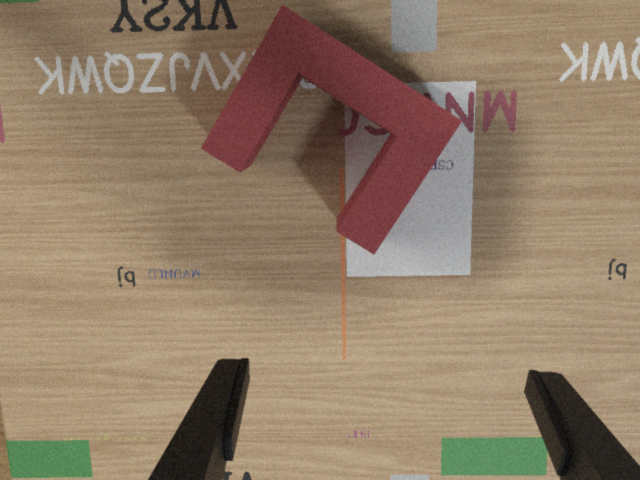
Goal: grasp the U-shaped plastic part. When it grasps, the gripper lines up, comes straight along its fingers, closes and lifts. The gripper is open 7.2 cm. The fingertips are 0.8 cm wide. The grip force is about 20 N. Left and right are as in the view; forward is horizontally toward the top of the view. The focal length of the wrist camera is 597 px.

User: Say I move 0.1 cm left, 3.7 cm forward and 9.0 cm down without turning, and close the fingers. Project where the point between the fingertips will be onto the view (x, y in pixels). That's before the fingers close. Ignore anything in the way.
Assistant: (368, 191)

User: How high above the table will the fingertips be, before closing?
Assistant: 0.9 cm

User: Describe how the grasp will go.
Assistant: It's held firmly, and lifts cleanly.

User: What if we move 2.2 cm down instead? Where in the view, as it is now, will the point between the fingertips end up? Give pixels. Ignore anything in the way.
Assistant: (382, 342)

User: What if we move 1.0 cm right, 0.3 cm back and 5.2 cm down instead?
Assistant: (402, 317)
